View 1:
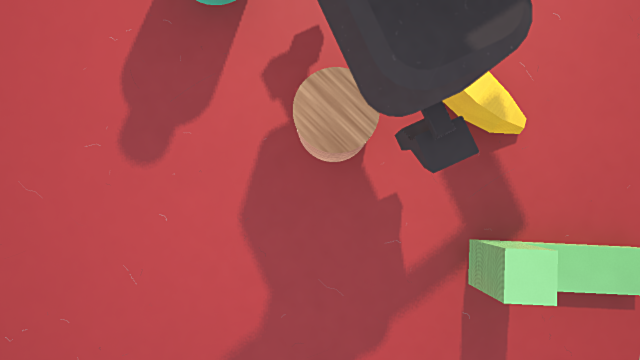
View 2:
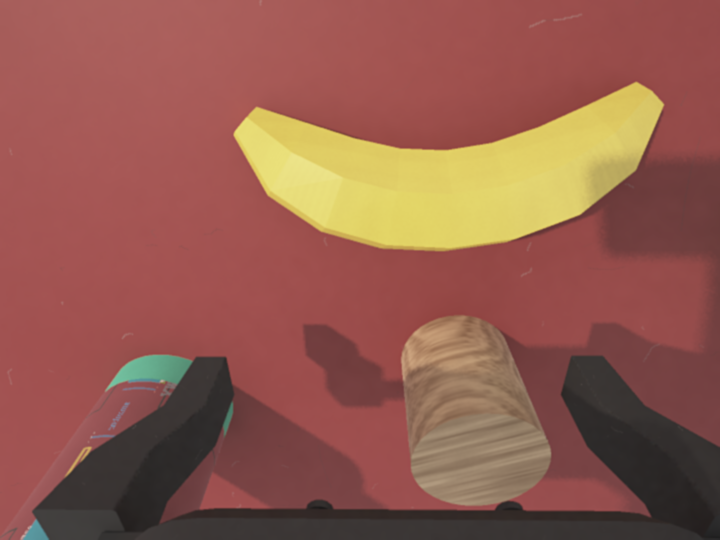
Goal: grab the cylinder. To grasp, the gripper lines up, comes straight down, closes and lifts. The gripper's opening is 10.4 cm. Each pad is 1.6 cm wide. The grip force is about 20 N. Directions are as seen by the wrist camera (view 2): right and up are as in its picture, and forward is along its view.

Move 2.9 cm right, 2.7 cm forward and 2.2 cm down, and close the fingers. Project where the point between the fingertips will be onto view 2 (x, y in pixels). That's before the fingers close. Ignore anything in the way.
(468, 417)

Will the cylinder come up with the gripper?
Yes
